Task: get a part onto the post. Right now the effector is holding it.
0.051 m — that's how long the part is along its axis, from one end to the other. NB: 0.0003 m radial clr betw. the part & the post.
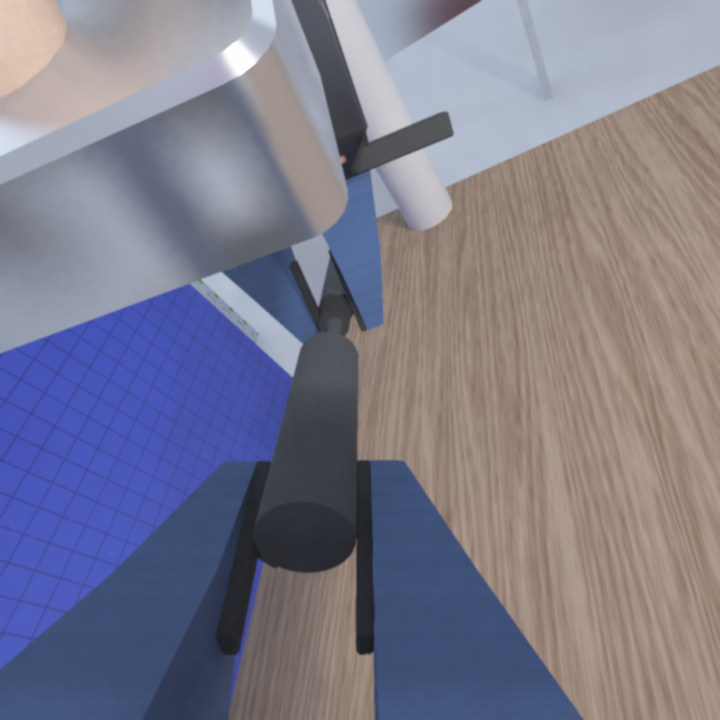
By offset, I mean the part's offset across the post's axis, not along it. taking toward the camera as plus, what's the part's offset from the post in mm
+4.3 mm

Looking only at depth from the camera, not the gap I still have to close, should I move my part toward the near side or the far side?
Toward the far side.

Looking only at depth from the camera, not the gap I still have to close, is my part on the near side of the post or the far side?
It's on the near side.
